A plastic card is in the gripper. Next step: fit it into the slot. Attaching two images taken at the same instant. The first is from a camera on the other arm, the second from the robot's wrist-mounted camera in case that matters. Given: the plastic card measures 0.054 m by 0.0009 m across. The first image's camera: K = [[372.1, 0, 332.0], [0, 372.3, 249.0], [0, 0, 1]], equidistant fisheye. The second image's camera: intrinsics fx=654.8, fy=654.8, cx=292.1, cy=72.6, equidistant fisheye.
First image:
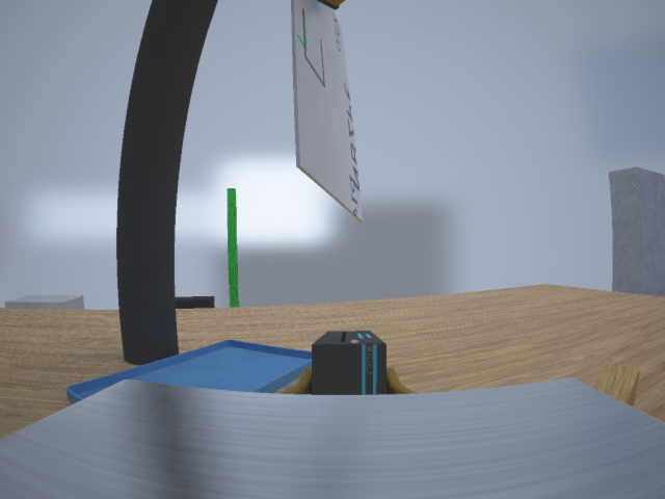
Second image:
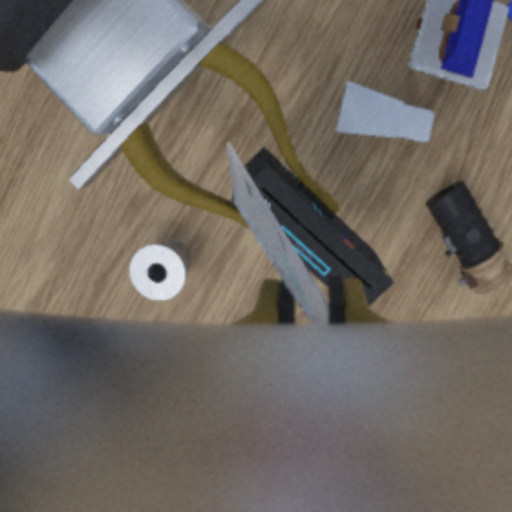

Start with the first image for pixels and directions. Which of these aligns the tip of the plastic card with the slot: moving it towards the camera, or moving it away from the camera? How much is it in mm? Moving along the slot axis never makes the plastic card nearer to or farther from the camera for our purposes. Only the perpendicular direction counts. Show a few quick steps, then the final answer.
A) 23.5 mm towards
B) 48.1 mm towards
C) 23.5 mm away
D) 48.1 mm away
The first image: leading end at (337, 201), slot at (343, 335)
The second image: leading end at (276, 222), slot at (318, 240)
Let g be the gap along the axis, d the offset away from the first image's camera, and s the offset to the right in the first image
s ≈ -1.5 mm
In the first image it looks 34.9 mm out along the axis: 1.0 g + 0.06 d = 34.9
In the second image it looks -8.8 mm out along the axis: 0.32 g + 0.84 d + 0.43 s = -8.8
Solving: g = 36.3 mm, d = -23.5 mm
Answer: C

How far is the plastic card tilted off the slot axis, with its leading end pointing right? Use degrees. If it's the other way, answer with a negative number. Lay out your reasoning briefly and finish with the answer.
Leading end at (337, 201)
50 mm back along its center line: (325, 53)
If it were straight, that would be at (336, 53)
The difference has a component of 11.2 px left
At about 3.16 px/mm, that's 11.2 / 3.16 = 3.5 mm
Its back end leans asin(3.5 / 50) = 4° that way, so its leading end points right
Answer: +4

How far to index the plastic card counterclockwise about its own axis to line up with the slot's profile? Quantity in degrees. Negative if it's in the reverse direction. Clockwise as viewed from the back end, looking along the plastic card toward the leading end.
+15

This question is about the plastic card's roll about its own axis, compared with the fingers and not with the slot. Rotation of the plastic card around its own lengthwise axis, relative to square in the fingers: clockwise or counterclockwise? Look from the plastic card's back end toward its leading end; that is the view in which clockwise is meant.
Counterclockwise

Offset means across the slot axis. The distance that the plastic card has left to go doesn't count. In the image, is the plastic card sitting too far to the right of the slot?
No
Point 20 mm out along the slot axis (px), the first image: (343, 272)
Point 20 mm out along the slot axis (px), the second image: (324, 259)
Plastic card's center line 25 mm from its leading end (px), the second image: (285, 244)
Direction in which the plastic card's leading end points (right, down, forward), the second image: [-0.11, 0.00, 0.99]
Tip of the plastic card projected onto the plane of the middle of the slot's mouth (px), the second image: (271, 192)
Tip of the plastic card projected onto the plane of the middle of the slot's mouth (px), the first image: (338, 341)
